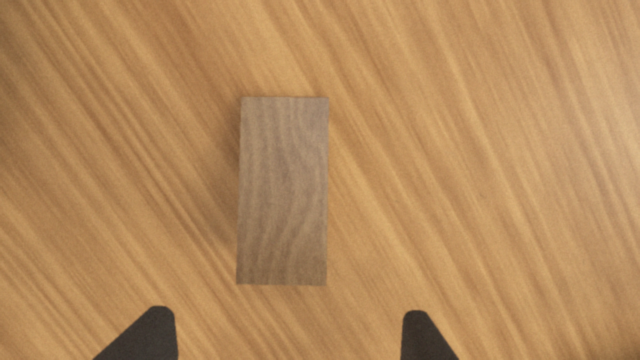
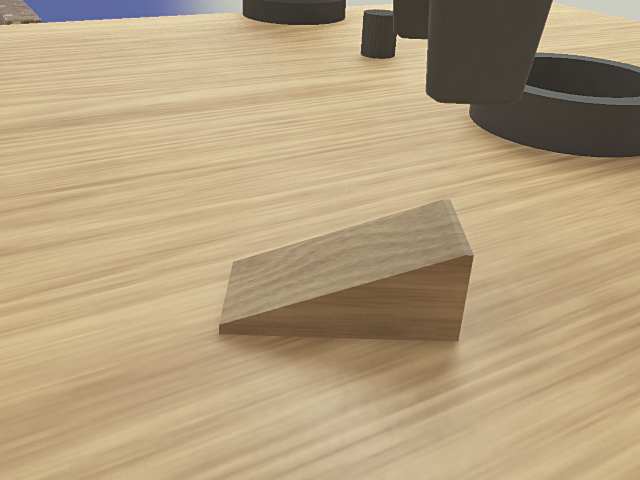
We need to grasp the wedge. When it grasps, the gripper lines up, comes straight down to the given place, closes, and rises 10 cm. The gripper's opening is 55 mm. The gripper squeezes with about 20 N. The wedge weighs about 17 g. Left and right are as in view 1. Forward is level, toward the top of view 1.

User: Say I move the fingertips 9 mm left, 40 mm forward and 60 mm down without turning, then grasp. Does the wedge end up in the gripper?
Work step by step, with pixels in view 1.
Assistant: Open fingertips: [201, 133] and [355, 134]
Their height above the table: 5 mm
Way in: clear.
The fingers overlap it by 6 mm from their tips.
Width at the pads: 30 mm
Once gripped, the pads press on it head-on.
Weight: about 17 g
Center of mass: [285, 206], 25 mm horizontally from the middle of where it's gripped
The pads can hold that.
Answer: Yes.

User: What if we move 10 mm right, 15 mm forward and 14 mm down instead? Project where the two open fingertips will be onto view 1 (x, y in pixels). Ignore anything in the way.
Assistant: [226, 256] and [433, 259]

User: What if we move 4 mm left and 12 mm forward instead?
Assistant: [155, 292] and [387, 296]

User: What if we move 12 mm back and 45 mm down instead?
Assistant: [224, 286] and [379, 289]

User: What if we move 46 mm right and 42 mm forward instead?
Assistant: [368, 170] and [627, 172]

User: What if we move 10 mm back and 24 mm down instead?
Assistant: [207, 314] and [387, 317]
